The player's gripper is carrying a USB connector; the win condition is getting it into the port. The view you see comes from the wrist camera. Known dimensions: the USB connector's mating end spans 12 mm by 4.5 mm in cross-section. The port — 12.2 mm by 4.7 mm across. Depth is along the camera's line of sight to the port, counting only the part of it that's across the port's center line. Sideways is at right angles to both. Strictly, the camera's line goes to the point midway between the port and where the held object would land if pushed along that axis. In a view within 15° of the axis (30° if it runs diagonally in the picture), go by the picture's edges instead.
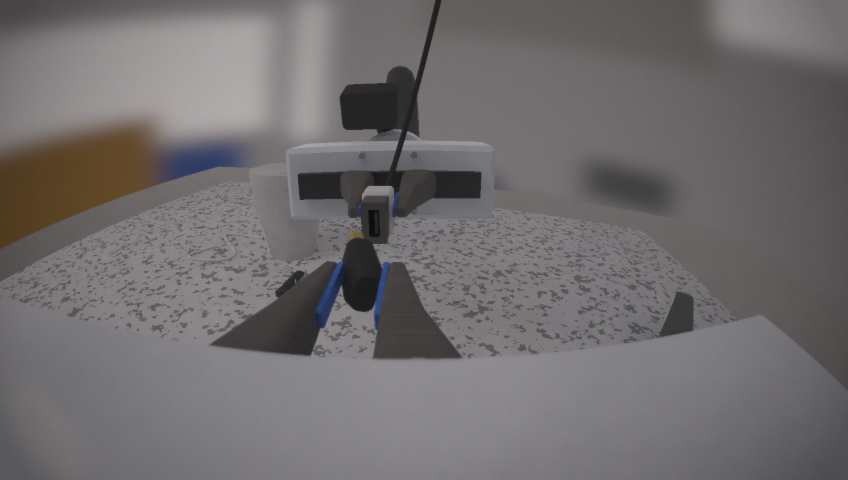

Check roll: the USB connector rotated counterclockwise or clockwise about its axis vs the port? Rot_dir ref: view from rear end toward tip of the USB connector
clockwise
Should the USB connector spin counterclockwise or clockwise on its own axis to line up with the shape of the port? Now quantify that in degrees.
counterclockwise, 20°
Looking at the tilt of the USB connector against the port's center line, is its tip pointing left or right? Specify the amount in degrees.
left, 16°
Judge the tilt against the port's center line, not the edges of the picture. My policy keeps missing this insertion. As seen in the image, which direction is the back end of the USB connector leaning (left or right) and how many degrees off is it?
Right, 16 degrees
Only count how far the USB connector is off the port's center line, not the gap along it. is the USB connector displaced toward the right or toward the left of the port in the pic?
toward the left
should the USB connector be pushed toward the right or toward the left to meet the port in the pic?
toward the right
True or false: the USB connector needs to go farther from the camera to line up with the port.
False
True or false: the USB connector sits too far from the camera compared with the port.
True
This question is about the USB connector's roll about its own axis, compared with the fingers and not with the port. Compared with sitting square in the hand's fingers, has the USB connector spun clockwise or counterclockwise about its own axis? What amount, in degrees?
clockwise, 20°
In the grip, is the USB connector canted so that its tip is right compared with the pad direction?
no
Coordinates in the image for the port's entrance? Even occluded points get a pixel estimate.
(374,223)
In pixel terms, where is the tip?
(352,245)
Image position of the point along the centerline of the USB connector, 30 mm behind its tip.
(362,284)
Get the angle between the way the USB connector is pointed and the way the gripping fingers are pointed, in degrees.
16°
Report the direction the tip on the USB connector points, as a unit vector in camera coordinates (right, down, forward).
[-0.29, -0.40, 0.87]
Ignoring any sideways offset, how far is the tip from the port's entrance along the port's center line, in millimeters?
17.8 mm
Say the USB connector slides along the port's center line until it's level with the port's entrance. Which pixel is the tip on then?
(359,230)
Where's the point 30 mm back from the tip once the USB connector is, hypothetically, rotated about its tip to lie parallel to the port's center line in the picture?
(336,280)
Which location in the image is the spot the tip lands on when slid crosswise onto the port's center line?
(368,237)
